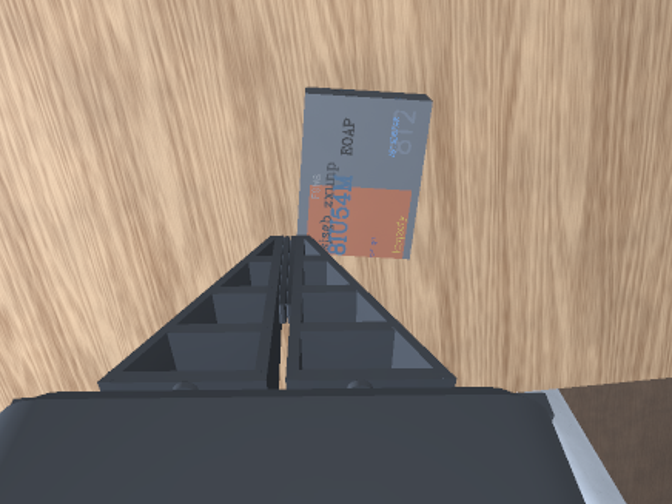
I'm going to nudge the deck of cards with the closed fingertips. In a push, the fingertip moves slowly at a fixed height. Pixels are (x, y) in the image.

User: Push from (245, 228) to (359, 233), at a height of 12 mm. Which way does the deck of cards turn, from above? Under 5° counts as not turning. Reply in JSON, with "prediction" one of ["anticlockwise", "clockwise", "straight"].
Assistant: {"prediction": "anticlockwise"}
